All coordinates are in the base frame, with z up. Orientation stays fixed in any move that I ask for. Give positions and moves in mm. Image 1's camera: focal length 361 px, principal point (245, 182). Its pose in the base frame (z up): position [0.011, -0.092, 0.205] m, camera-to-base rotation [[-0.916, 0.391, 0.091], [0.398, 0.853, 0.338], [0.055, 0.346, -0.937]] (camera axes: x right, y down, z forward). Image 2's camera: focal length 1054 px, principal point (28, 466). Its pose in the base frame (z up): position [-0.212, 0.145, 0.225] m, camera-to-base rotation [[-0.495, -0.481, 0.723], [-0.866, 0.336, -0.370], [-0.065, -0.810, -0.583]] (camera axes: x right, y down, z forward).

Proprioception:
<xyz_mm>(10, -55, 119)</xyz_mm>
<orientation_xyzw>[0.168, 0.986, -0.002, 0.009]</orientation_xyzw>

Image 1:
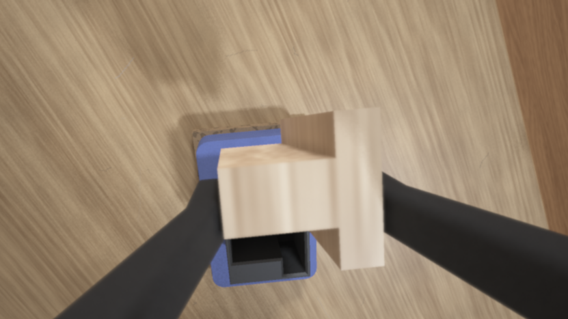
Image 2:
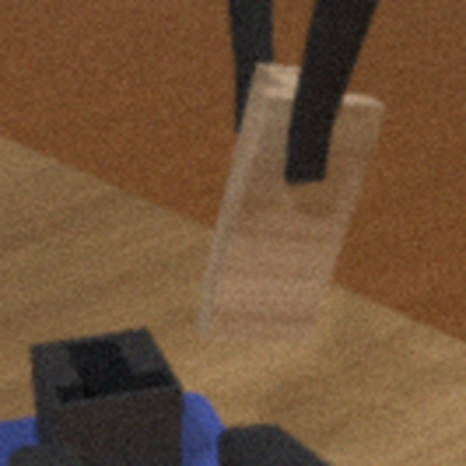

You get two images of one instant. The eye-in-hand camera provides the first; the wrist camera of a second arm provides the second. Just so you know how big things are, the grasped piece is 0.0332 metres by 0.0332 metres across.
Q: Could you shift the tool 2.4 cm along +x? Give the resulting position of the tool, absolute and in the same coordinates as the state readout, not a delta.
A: (34, -55, 119)
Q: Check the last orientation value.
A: [0.168, 0.986, -0.002, 0.009]
